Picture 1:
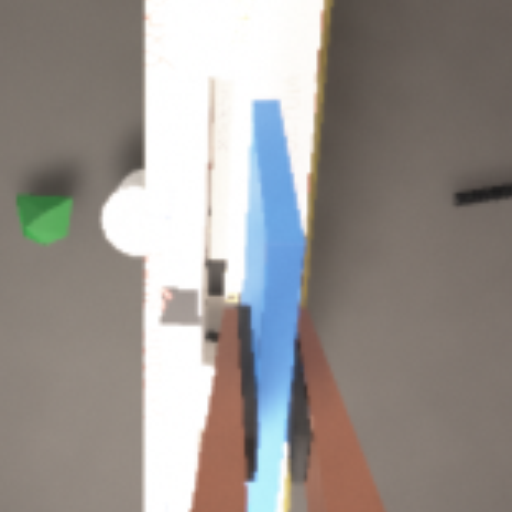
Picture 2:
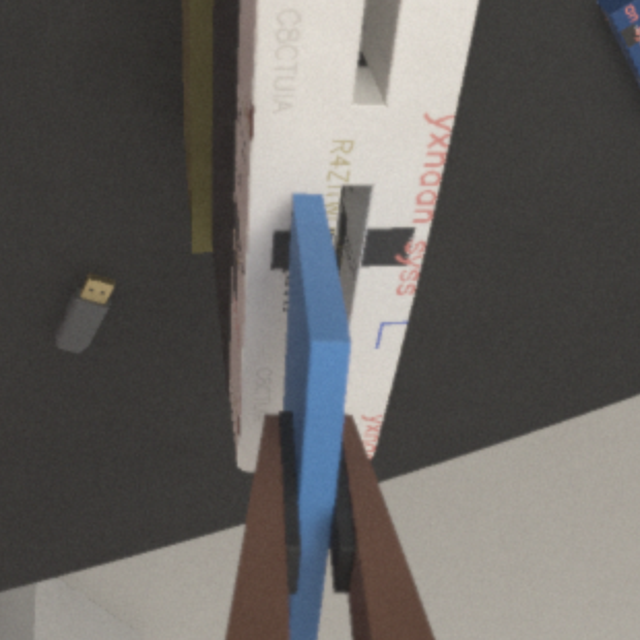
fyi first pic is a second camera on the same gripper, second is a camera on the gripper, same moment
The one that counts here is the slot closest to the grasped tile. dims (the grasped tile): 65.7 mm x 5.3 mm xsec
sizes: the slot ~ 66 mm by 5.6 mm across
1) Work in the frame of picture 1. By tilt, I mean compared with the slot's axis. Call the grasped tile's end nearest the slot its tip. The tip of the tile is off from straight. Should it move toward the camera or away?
away

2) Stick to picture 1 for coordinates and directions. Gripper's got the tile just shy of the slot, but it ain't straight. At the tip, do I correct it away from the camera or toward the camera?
Away

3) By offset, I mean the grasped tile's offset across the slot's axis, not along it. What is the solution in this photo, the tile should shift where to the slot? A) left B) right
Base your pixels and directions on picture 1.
A

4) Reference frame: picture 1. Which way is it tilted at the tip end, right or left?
left
